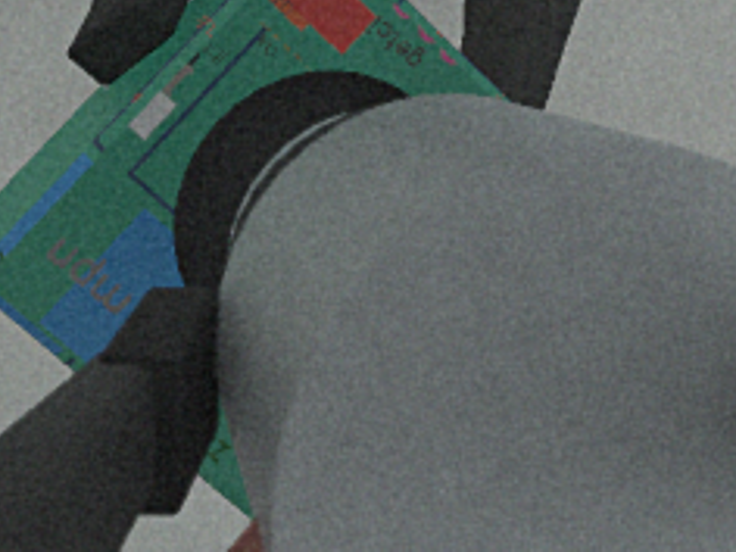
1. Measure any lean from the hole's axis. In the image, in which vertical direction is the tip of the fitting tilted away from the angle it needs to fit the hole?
Down
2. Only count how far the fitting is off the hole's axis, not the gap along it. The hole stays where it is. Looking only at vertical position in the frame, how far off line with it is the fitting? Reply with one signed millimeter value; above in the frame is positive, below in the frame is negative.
-1 mm
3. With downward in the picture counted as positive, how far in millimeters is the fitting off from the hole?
+1 mm
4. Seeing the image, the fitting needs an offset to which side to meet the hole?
The left
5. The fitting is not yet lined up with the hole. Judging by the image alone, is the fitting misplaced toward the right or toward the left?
Toward the right
